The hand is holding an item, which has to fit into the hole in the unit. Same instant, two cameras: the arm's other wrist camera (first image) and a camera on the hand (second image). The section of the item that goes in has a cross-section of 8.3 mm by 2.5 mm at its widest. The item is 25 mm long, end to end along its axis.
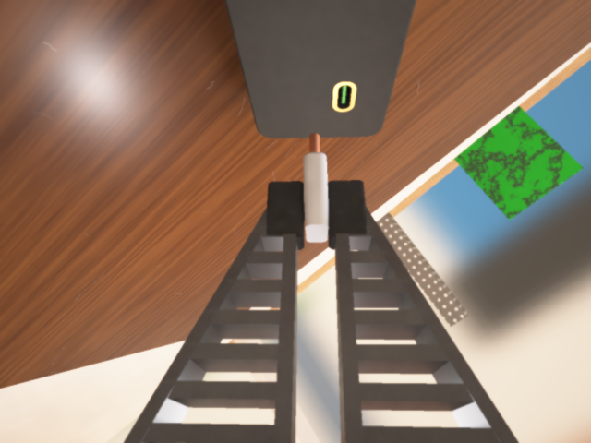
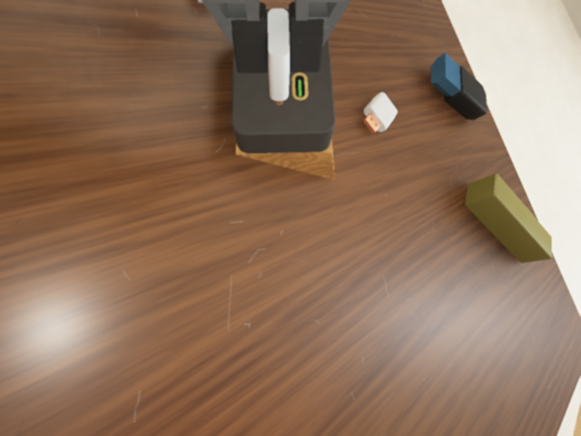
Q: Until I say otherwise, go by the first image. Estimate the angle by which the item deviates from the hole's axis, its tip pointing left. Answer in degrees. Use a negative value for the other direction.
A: 1

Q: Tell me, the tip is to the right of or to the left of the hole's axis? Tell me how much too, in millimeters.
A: 7.6 mm left

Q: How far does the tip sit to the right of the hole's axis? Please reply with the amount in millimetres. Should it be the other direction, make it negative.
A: -7.6

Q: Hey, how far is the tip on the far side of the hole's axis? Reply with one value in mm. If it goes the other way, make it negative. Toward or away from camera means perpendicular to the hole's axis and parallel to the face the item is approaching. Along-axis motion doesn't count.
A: 7.8

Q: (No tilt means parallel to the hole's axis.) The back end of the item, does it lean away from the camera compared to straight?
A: Yes

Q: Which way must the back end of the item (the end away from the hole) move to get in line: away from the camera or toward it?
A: Toward it
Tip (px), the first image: (314, 141)
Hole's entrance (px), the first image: (344, 97)
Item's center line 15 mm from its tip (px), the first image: (315, 196)
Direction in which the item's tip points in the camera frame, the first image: [-0.01, -0.95, 0.32]
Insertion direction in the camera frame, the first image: [0.01, -0.94, 0.35]
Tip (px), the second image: (278, 94)
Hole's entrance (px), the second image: (300, 86)
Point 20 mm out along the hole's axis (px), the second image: (302, 39)
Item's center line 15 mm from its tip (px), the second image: (278, 59)
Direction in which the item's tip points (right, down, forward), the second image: [-0.03, 0.26, 0.96]
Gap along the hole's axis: 6.9 mm
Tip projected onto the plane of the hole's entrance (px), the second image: (279, 107)
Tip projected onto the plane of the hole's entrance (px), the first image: (314, 118)

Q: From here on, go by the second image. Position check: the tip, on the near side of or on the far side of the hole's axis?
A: Near side
